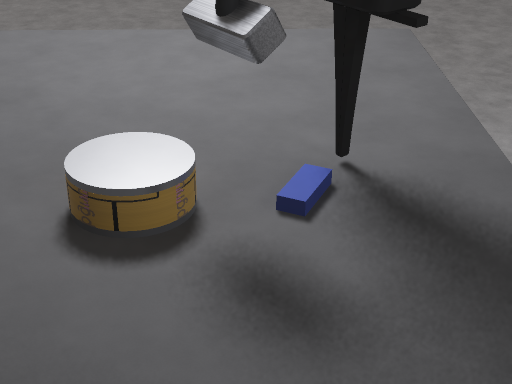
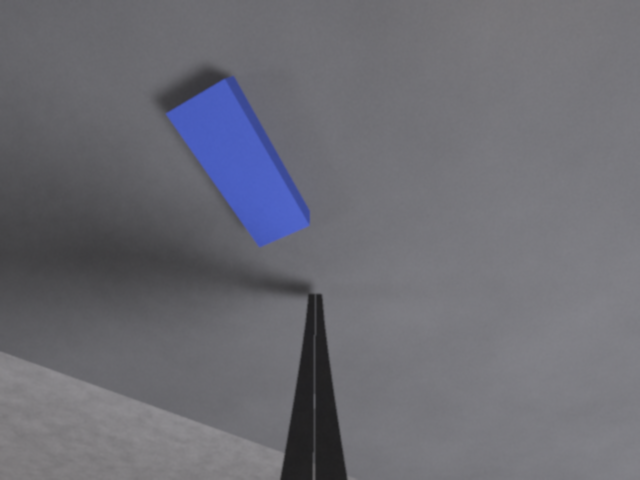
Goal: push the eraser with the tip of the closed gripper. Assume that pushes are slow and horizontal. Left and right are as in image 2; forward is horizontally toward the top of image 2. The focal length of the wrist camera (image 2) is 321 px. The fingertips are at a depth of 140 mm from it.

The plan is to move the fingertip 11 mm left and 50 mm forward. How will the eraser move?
It slides, and turns counterclockwise by about 10° (seen from above).

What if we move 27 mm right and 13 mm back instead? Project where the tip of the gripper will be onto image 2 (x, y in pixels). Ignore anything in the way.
(375, 320)

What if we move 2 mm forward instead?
(315, 295)

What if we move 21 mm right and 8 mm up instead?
(365, 312)
